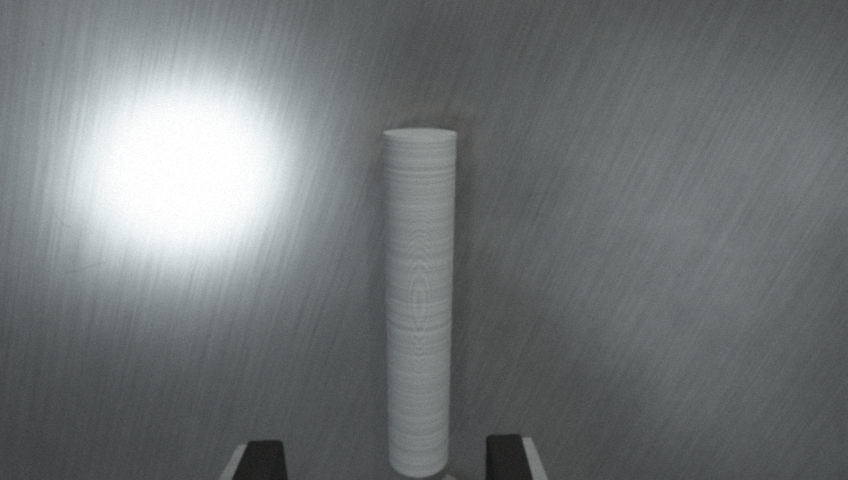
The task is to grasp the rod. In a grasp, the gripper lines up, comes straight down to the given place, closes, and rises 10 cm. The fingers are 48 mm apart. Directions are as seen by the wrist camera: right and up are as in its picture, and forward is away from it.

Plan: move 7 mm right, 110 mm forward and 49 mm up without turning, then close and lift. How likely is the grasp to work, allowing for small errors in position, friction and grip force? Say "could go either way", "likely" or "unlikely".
unlikely
